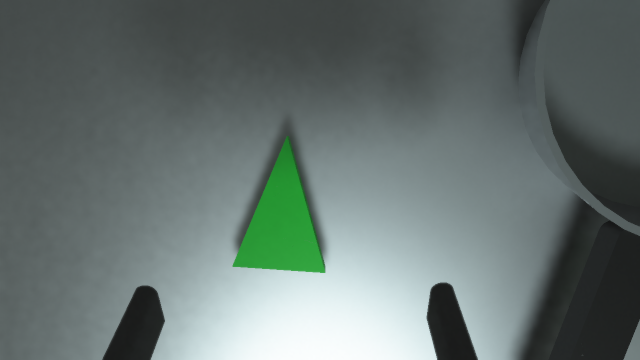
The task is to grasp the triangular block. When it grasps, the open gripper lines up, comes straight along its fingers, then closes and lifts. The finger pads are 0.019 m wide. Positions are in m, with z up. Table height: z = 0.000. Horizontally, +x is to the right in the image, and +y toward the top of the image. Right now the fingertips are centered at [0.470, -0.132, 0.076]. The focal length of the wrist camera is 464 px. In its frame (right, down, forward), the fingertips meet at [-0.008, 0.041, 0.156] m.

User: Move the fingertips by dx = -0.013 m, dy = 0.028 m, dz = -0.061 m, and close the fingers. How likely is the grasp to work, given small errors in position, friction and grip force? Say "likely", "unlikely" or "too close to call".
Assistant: unlikely

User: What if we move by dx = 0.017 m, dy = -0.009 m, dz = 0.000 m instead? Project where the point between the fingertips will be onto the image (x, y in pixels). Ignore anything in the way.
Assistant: [344, 328]
